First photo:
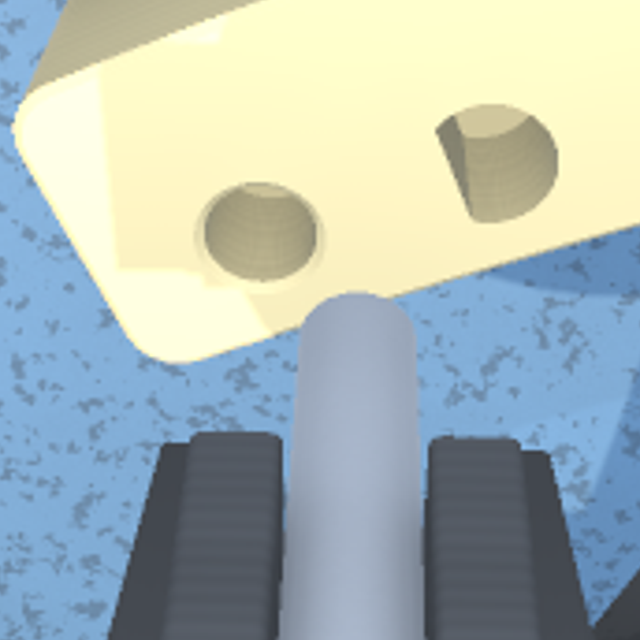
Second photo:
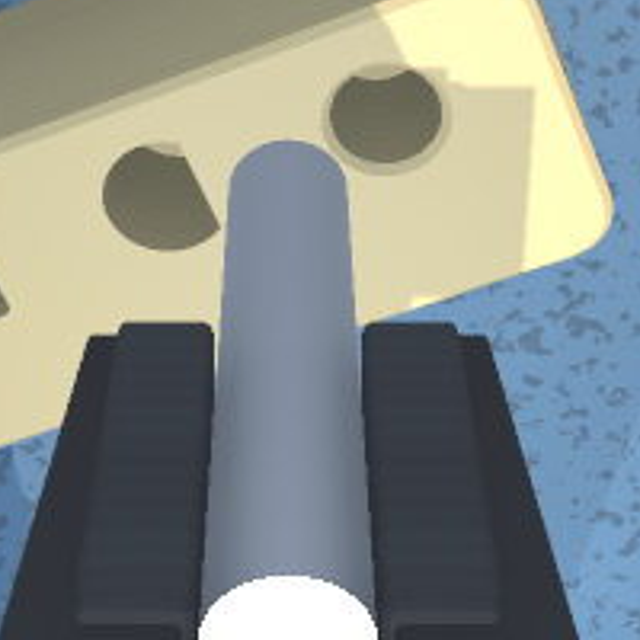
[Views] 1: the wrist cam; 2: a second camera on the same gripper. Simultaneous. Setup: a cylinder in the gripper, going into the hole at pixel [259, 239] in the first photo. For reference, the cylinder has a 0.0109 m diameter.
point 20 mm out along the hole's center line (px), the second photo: (400, 235)
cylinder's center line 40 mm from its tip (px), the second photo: (287, 528)
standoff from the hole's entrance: 15.3 mm
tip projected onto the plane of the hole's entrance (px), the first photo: (359, 254)
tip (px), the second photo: (287, 191)
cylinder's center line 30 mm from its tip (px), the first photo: (353, 564)
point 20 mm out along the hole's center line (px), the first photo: (246, 355)
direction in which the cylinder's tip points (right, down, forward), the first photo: [0.03, -0.72, 0.69]
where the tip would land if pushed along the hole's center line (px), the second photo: (287, 106)
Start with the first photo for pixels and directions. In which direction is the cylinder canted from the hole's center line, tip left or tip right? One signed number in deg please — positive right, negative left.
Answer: 0
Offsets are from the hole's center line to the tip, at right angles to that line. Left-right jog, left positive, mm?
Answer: 10.1 mm
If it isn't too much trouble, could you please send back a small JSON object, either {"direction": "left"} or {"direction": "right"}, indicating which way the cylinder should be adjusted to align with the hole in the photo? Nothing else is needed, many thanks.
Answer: {"direction": "left"}
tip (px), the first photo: (357, 341)
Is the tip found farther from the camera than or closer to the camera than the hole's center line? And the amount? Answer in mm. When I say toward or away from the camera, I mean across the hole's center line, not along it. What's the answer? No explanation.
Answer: farther, 0.9 mm
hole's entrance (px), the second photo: (386, 119)
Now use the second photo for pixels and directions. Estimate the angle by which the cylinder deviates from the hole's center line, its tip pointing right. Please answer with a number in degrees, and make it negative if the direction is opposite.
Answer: 0
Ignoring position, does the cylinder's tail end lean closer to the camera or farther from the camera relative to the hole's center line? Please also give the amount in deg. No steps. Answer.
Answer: 0°
